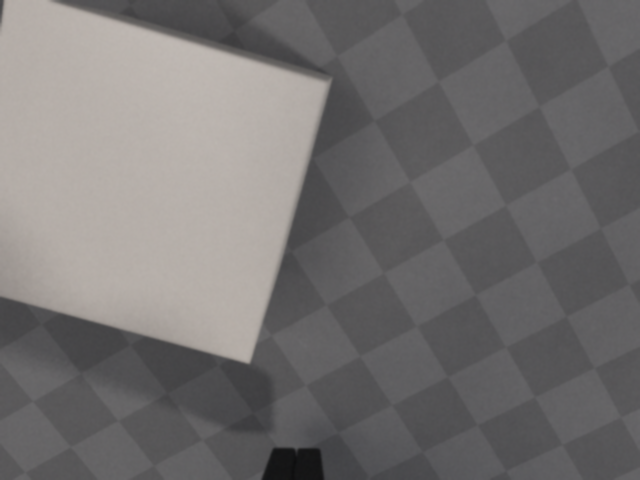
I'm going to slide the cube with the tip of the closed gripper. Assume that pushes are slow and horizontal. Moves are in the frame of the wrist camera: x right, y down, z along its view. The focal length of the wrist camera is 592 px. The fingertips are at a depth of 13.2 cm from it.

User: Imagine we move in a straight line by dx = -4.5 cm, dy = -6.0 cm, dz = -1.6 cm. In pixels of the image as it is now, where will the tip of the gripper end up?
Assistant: [64, 203]

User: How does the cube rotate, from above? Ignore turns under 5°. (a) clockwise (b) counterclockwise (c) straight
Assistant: a
